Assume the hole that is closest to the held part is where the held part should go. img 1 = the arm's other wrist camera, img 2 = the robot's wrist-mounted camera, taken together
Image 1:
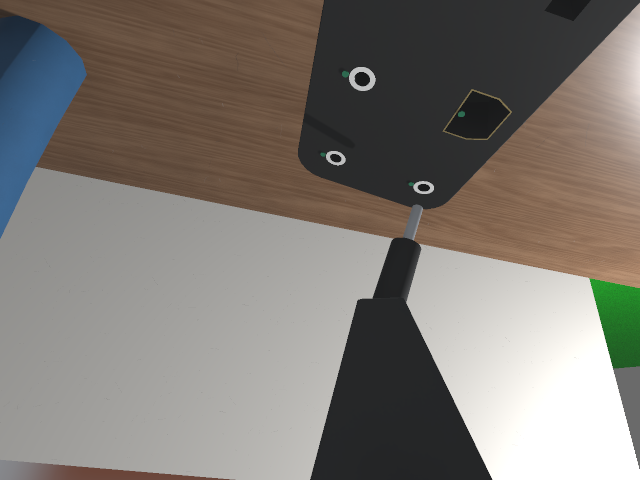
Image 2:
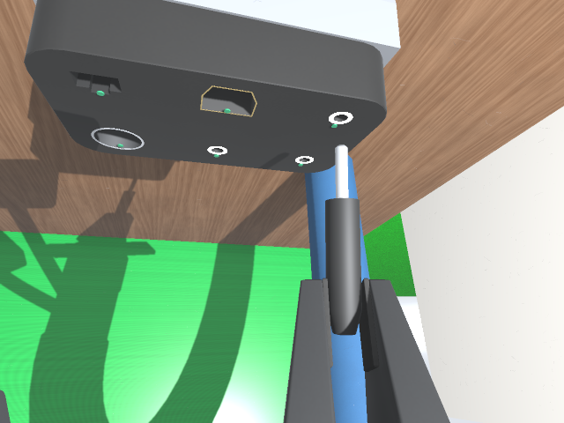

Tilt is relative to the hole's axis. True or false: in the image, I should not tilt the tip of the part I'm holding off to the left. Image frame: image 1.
False
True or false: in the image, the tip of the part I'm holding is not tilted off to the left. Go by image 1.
True
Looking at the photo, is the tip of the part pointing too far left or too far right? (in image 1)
It's pointing too far right.
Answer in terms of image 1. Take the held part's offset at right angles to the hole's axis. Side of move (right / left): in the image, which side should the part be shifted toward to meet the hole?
Right
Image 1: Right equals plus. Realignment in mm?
1 mm
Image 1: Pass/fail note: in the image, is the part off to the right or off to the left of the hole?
Off to the left
